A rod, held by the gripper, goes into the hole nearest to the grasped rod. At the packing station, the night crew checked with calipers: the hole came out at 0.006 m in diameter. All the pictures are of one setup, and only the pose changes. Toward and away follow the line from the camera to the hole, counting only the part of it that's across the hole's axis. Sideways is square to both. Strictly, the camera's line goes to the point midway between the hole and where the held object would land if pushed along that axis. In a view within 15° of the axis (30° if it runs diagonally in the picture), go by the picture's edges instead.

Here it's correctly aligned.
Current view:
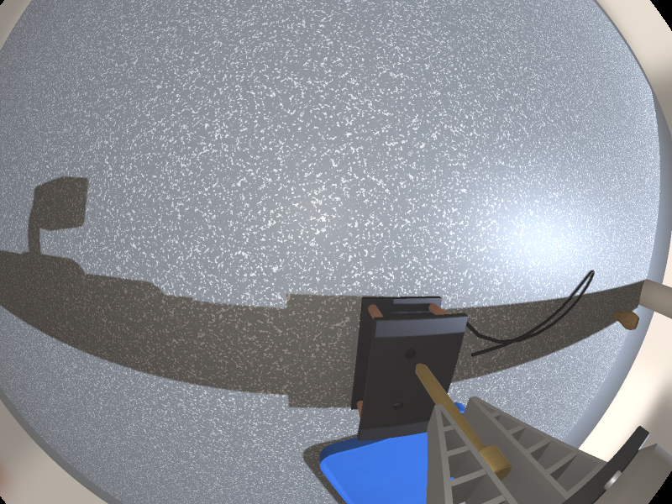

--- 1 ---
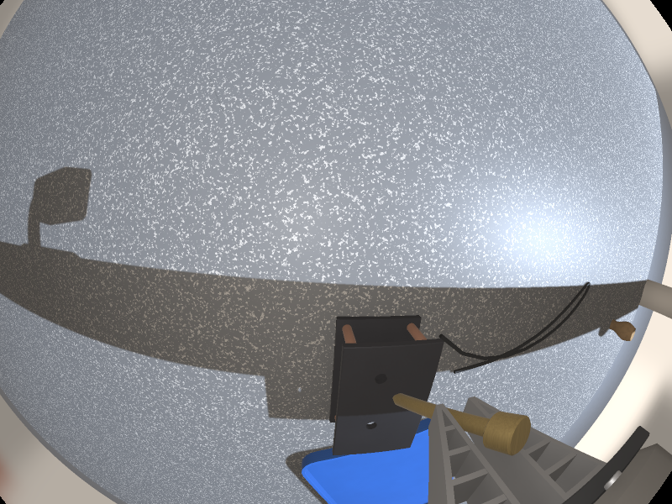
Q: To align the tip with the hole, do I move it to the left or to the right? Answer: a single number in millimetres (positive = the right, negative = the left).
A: -3
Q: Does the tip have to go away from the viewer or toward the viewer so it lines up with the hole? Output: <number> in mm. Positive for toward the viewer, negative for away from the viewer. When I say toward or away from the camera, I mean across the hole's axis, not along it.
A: 4
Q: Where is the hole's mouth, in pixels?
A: (381, 378)
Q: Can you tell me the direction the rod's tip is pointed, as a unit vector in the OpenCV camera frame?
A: [-0.29, 0.29, 0.91]
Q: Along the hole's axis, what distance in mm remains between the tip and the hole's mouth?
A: 11 mm

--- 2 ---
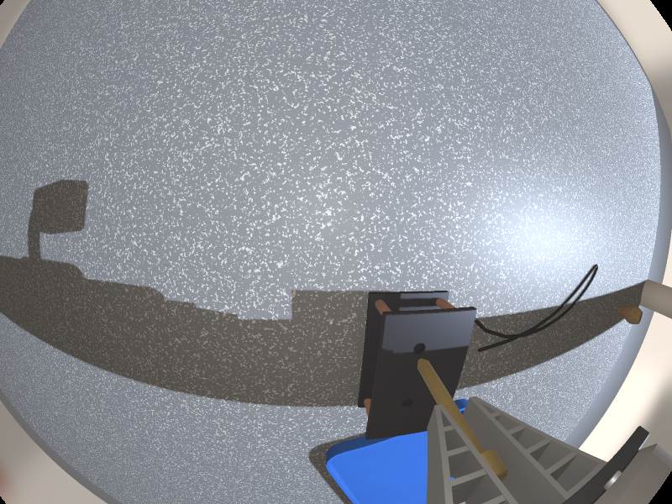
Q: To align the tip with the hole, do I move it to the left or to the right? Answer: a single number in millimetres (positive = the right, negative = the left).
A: 3
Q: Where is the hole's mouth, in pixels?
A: (419, 348)
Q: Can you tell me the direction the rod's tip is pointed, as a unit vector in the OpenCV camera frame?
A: [-0.05, -0.22, 0.97]
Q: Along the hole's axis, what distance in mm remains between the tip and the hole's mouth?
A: 9 mm

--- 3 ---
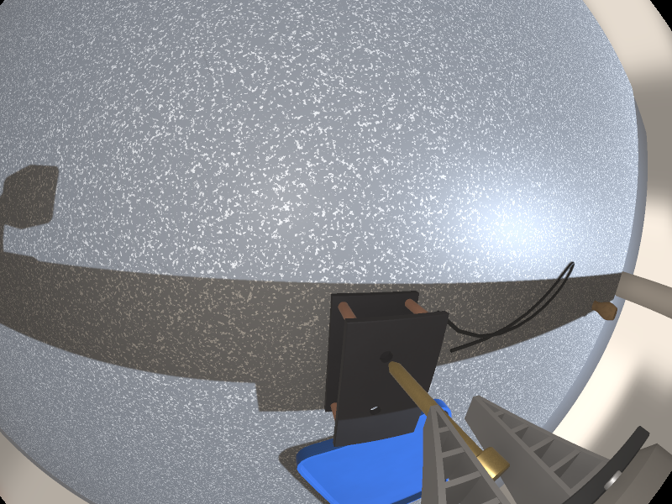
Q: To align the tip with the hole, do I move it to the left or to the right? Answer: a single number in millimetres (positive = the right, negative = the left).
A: 0
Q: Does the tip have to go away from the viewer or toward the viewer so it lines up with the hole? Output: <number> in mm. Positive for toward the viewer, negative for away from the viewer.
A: 0
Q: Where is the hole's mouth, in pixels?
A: (386, 356)
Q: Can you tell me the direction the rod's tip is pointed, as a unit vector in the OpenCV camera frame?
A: [-0.31, -0.24, 0.92]
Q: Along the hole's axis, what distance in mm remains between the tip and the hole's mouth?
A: 5 mm

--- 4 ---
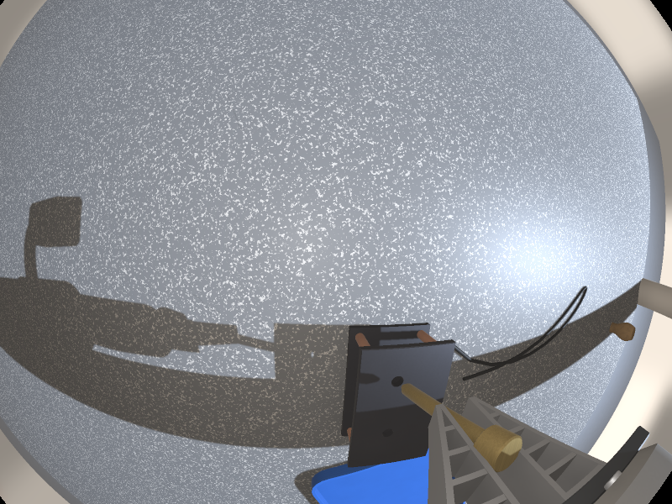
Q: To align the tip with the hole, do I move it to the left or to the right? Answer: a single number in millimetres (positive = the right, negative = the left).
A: -1
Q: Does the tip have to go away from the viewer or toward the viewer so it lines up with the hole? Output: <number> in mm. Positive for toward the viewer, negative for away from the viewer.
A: -2
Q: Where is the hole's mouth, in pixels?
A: (397, 381)
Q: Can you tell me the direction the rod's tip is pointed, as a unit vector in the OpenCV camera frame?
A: [-0.17, 0.16, 0.97]
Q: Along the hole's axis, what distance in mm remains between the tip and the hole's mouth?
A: 8 mm

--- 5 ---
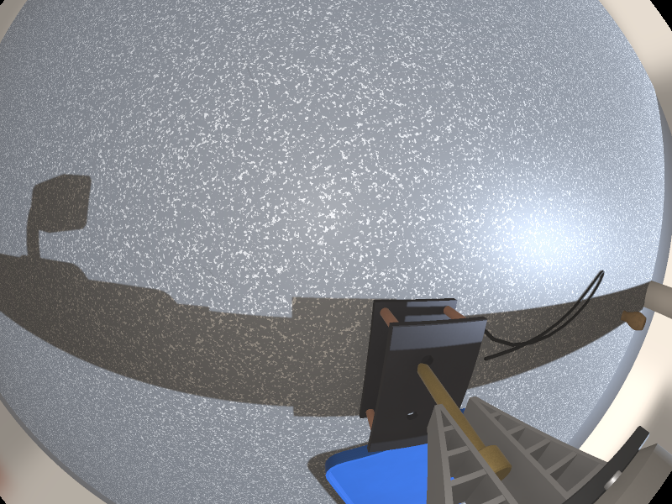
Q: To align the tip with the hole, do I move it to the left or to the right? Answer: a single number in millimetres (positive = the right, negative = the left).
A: 3
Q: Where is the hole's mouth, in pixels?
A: (427, 361)
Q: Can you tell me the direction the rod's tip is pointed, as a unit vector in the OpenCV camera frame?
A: [-0.04, -0.14, 0.99]
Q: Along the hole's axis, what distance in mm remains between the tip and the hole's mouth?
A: 0 mm

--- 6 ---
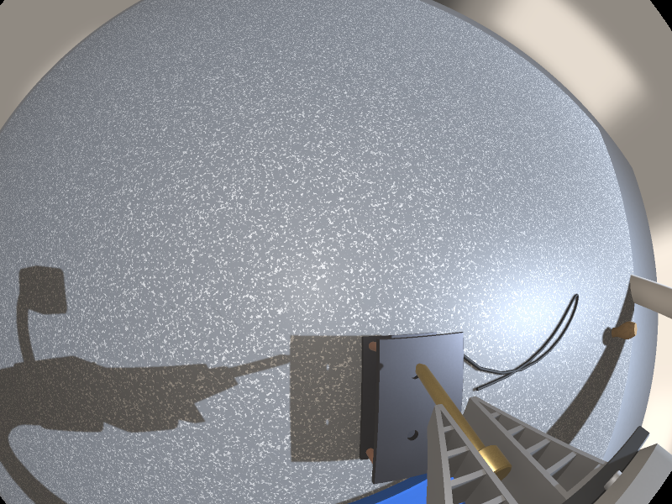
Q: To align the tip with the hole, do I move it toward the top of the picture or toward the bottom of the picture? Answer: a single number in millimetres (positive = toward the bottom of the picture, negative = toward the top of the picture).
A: 3
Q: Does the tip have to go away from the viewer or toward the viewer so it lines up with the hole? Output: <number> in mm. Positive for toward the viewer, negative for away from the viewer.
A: -6
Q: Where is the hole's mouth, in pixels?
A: (415, 373)
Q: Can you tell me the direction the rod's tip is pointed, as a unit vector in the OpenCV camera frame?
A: [-0.06, -0.14, 0.99]
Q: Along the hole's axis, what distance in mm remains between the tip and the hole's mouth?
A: 11 mm
